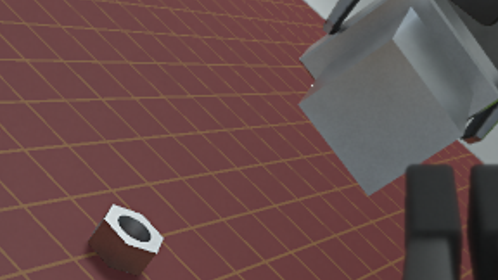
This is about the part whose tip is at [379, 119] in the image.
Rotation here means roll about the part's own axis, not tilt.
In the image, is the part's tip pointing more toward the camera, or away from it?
Toward

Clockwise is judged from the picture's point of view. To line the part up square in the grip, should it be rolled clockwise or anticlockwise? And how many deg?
Anticlockwise, 16°
